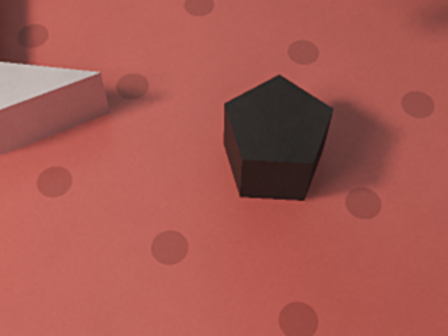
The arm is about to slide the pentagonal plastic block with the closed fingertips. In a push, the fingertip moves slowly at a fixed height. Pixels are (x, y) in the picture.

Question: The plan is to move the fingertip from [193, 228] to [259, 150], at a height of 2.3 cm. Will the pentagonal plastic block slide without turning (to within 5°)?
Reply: Yes
